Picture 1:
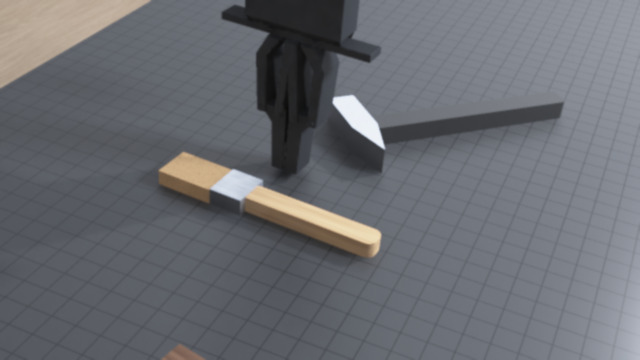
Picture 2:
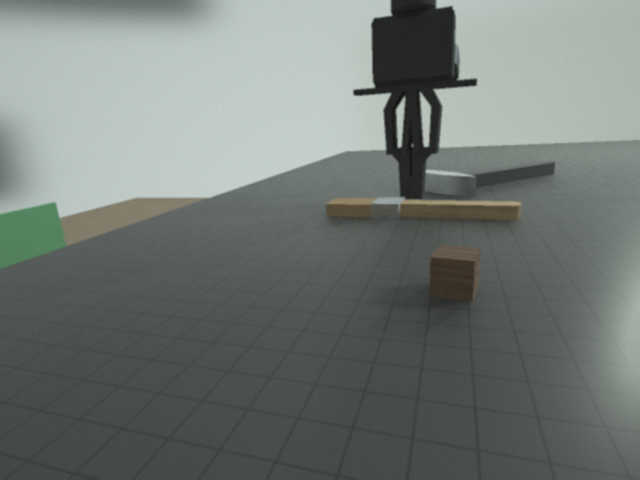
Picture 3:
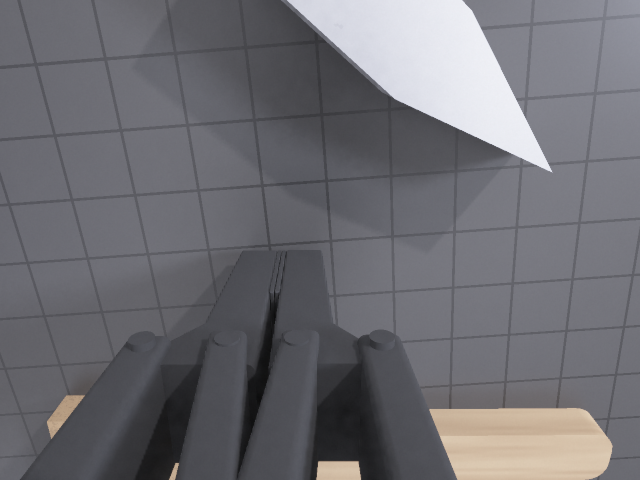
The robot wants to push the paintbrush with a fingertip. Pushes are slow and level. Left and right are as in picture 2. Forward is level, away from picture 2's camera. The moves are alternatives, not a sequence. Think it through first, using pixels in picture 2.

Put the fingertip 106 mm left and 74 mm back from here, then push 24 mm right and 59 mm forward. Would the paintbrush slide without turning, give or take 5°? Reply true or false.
Center of mass: (407, 208)
Path: (313, 219) to (336, 205)
Looking along the push, its line passes 75 mm left of the center of mass.
Pushing on the left turns it clockwise.
Answer: false

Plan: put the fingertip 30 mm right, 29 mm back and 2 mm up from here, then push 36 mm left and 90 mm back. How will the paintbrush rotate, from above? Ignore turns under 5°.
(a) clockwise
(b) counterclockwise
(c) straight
Center of mass: (407, 208)
Path: (448, 199) to (437, 222)
Looking along the push, its line passes 34 mm left of the center of mass.
Pushing on the left turns it clockwise.
Answer: a

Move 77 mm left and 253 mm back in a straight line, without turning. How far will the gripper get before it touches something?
Path of the gripper's tip: (412, 197) to (366, 302)
Height above the table: 5 mm to 5 mm
After 31 mm, a finger hits the paintbrush at (404, 205).
Answer: About 31 mm

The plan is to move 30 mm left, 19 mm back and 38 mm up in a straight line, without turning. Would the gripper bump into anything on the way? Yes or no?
Path of the gripper's tip: (412, 197) to (386, 165)
Height above the table: 5 mm to 43 mm
Nothing is in the way.
Answer: No

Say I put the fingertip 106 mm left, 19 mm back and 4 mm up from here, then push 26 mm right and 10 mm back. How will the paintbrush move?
Center of mass: (407, 208)
Path: (313, 203) to (338, 203)
The line of the push goes through the center of mass.
That leaves almost no lever to turn it.
Answer: It slides along with almost no turn.
